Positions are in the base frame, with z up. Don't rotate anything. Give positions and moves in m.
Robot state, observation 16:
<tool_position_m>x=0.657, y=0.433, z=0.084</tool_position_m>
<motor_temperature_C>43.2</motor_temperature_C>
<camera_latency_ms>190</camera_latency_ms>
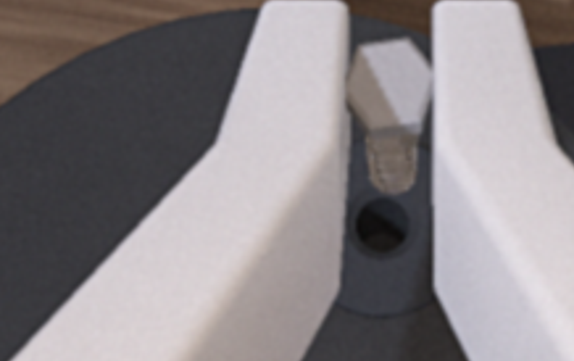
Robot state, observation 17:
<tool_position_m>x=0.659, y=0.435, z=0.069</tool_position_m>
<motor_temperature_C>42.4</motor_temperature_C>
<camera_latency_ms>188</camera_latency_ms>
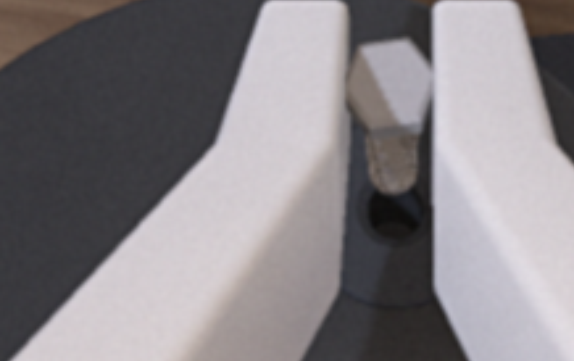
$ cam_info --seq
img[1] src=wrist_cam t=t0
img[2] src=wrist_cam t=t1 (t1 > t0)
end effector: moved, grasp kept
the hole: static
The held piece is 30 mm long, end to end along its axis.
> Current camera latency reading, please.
188 ms
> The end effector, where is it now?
x=0.659, y=0.435, z=0.069
